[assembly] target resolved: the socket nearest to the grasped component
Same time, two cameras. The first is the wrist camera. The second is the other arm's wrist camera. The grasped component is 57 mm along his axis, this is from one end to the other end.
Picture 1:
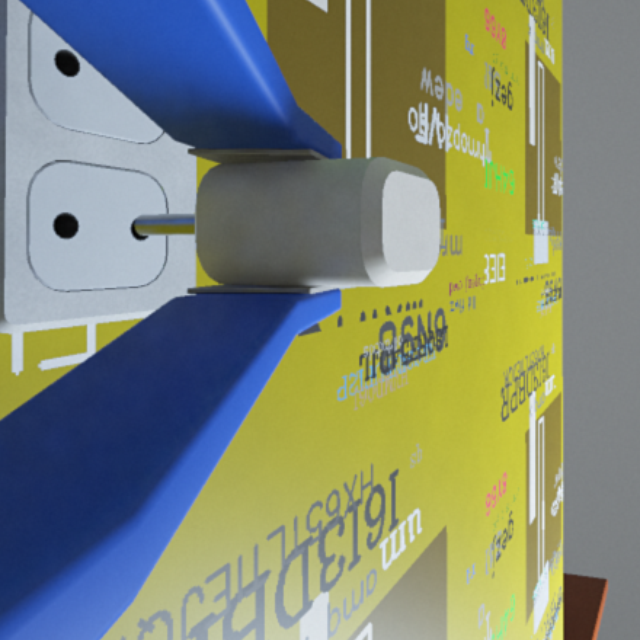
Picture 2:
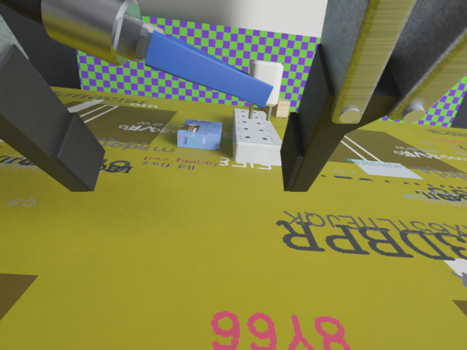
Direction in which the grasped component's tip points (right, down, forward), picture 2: [-0.10, 0.91, 0.41]
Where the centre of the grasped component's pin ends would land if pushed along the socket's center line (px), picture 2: (256,138)
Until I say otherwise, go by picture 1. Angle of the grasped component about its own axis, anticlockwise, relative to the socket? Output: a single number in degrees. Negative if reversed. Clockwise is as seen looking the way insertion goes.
0
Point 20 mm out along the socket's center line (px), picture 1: (176,226)
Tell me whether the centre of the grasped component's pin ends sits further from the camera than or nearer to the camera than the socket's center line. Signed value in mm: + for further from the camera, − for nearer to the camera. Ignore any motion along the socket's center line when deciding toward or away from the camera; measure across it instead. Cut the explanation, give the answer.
0.1
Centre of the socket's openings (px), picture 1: (105,227)
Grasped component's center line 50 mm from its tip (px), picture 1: (380,224)
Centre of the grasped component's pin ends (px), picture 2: (258,119)
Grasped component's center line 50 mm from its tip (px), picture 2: (266,69)
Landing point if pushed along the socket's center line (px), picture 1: (106,227)
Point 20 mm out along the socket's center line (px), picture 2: (258,119)
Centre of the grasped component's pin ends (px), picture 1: (177,226)
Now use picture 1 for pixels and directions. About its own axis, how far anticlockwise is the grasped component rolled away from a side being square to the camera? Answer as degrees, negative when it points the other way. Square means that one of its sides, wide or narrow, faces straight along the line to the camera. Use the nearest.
-3
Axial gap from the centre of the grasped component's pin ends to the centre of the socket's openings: 20.2 mm
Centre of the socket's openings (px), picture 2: (256,138)
